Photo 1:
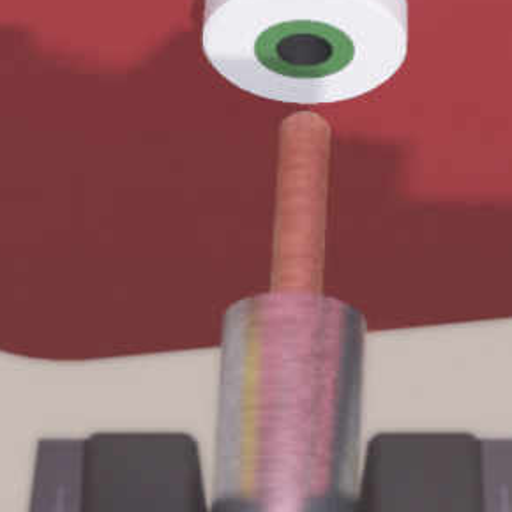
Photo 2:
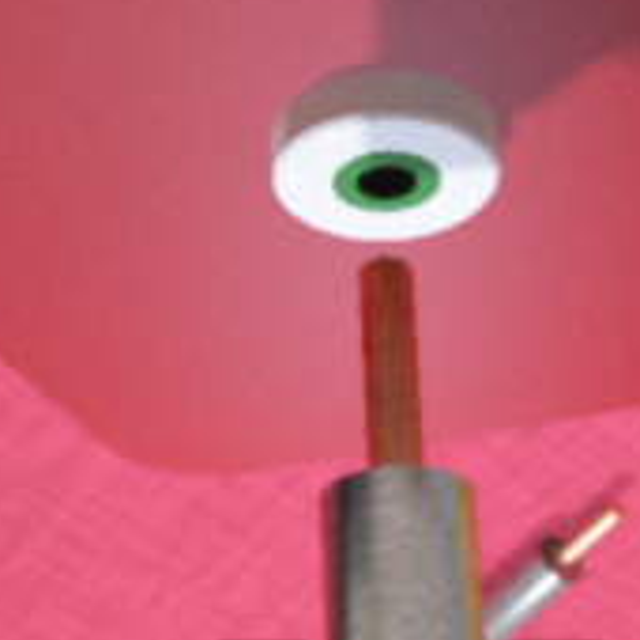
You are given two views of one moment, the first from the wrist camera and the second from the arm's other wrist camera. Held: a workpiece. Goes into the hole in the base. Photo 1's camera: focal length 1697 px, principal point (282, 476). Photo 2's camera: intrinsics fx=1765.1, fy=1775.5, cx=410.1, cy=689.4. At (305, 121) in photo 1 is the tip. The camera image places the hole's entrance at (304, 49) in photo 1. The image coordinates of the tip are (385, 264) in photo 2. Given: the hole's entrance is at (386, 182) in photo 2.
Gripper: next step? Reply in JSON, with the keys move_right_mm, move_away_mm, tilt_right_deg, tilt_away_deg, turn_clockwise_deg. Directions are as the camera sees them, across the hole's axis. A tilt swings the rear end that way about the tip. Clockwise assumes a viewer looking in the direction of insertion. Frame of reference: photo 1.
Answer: {"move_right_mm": -0.3, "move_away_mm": 0.0, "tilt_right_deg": 1, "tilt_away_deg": 1, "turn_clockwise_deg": 0}
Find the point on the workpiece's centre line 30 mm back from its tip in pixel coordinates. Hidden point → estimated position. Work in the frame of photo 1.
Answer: (286, 471)
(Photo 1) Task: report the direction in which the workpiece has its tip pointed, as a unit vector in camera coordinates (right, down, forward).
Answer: [0.05, -0.94, 0.35]
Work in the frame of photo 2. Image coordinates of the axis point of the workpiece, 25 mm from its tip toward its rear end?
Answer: (402, 591)
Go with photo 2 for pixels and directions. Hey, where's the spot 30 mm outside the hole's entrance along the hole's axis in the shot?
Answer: (401, 567)
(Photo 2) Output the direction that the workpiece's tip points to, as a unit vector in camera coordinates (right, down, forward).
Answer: [-0.05, -0.96, 0.27]
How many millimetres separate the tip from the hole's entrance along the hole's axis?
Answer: 7 mm
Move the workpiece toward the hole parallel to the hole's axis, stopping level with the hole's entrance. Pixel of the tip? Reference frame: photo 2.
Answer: (382, 182)
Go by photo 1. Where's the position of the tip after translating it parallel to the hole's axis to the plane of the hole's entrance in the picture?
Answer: (308, 49)
